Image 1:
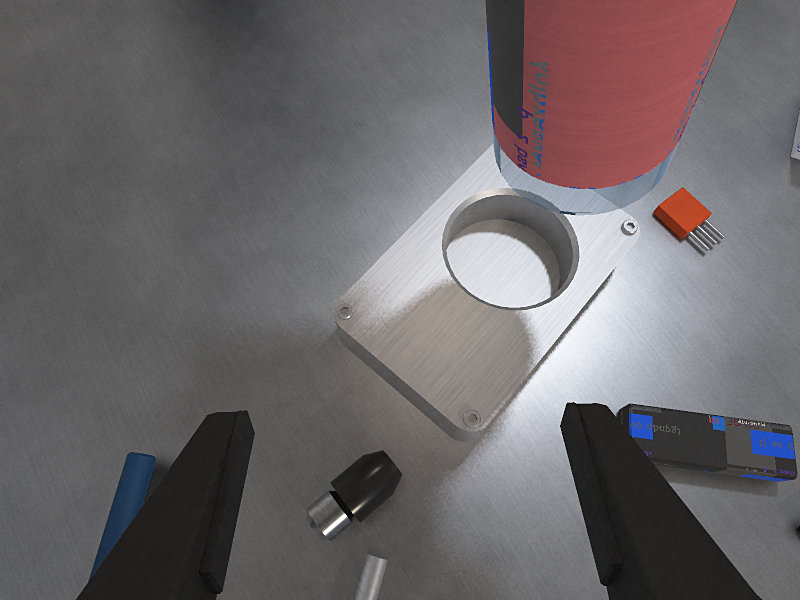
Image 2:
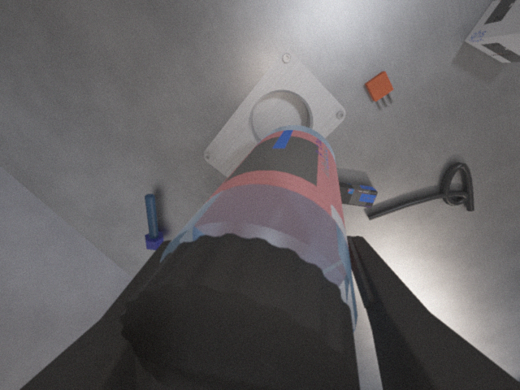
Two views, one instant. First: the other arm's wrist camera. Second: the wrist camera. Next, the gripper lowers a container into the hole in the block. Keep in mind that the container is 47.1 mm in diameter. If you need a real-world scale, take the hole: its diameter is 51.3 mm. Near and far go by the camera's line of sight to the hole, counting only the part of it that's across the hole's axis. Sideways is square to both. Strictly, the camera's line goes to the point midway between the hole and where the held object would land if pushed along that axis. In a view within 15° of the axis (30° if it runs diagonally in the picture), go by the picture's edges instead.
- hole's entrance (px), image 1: (510, 246)
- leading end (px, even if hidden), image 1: (580, 144)
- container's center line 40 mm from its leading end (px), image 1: (599, 28)
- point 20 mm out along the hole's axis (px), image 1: (520, 221)
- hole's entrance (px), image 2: (280, 125)
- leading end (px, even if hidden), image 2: (292, 165)
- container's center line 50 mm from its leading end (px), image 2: (279, 209)
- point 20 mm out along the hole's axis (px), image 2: (281, 130)
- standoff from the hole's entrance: 75 mm
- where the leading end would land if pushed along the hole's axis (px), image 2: (285, 134)
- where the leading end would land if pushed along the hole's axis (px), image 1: (524, 263)
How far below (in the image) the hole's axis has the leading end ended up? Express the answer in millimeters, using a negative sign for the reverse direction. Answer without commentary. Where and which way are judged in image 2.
8
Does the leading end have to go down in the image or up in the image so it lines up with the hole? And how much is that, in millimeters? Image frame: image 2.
up, 8 mm
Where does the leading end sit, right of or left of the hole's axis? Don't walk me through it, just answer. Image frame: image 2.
right
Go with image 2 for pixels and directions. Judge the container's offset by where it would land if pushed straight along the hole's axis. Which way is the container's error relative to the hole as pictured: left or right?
Right
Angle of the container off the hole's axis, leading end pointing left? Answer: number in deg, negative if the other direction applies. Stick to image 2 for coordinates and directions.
-10.9
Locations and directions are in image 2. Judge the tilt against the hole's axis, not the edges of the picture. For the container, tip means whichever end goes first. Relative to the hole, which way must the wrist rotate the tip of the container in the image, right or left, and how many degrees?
Left, 10.9 degrees
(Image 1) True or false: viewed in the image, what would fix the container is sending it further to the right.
False
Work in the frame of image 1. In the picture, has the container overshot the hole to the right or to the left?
It has overshot to the right.
